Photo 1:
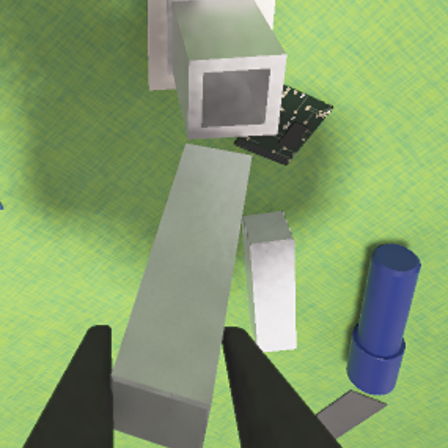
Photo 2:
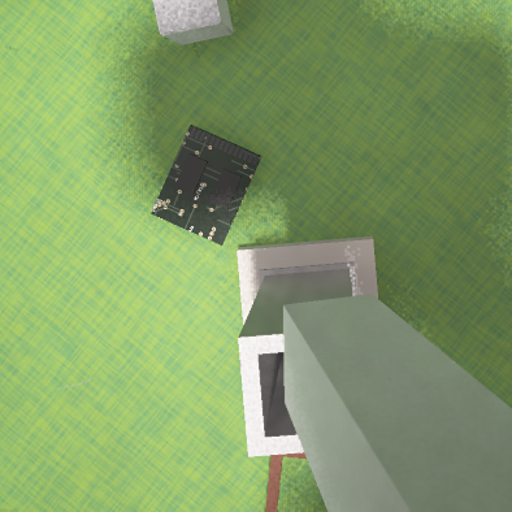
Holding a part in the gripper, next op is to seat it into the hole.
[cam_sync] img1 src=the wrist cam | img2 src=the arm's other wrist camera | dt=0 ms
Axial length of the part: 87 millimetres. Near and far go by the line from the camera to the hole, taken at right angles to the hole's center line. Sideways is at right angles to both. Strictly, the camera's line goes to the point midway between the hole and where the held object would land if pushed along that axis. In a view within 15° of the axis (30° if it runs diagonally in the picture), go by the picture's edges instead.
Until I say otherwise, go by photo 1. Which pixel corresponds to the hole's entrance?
[234, 99]

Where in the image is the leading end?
[215, 173]

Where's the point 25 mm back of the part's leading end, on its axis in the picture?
[202, 224]

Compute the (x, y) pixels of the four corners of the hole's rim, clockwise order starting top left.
[203, 72], [270, 68], [264, 124], [201, 127]

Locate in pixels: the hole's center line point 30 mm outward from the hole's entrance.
[255, 151]

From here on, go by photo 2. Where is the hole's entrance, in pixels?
[302, 392]

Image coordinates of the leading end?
[328, 344]

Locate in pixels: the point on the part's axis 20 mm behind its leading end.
[360, 389]

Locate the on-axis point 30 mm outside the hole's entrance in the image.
[293, 477]

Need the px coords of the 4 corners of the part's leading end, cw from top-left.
[285, 306], [367, 296], [369, 381], [286, 396]

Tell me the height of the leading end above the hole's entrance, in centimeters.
1.55

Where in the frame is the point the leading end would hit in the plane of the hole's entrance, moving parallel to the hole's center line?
[328, 317]

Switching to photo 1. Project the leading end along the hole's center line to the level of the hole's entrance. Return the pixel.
[207, 146]

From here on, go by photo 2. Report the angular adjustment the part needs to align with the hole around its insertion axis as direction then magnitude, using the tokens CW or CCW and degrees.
CCW 4

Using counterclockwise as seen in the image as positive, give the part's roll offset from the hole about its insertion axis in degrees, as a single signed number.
-4

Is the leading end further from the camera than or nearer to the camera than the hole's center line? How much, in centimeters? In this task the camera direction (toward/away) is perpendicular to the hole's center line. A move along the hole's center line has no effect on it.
2.01 cm nearer

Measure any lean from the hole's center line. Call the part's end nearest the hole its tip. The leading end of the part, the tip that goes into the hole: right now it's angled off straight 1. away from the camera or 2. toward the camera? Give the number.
1

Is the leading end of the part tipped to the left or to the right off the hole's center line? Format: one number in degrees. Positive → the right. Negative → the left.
-18
